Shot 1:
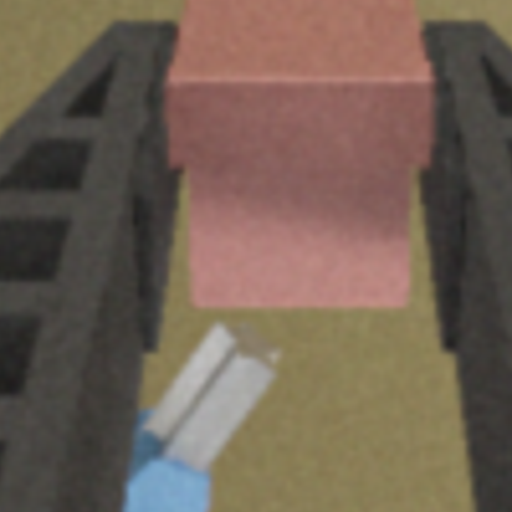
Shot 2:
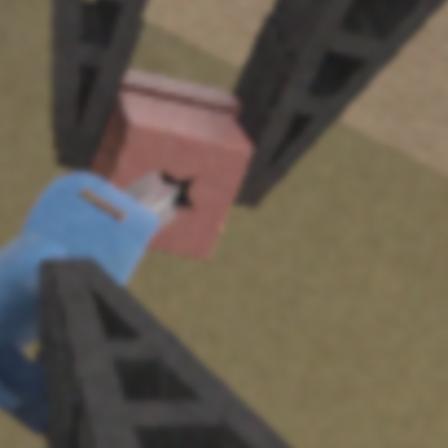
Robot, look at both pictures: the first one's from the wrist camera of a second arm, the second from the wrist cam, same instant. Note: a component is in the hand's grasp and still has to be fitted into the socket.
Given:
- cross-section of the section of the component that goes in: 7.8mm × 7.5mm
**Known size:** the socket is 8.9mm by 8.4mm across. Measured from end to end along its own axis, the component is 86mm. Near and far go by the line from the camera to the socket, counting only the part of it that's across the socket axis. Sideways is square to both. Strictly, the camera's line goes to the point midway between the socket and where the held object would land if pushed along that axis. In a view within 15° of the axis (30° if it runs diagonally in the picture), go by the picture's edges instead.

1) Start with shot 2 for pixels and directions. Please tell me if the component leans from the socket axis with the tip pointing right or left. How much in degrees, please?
25° right

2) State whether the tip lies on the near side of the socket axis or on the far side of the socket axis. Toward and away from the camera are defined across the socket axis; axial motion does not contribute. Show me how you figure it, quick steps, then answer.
Shot 2: tip at (158, 196), socket at (171, 194)
Shot 1: tip at (251, 344), socket at (299, 252)
Let g be the gap along the axis, d the offset away from shot 2's camera, and s the offset to the right in shot 2
s ≈ -1.9 mm
In shot 2 it looks -0.6 mm out along the axis: 0.46 g + 0.89 d + 0.01 s = -0.6
In shot 1 it looks 9.2 mm out along the axis: 0.86 g - 0.39 d + 0.32 s = 9.2
Solving: g = 9.0 mm, d = -5.3 mm
Final answer: Near side

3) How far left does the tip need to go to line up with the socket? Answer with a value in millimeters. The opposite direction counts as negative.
-1.9

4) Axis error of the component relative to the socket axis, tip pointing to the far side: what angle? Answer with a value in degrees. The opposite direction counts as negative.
21
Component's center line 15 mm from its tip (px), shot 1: (177, 447)
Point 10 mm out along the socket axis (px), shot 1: (299, 336)
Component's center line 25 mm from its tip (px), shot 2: (93, 242)
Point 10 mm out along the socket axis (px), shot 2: (183, 221)
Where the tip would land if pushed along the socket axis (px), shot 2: (148, 172)
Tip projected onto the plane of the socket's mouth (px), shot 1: (250, 266)

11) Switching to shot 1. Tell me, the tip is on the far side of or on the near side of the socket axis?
Near side
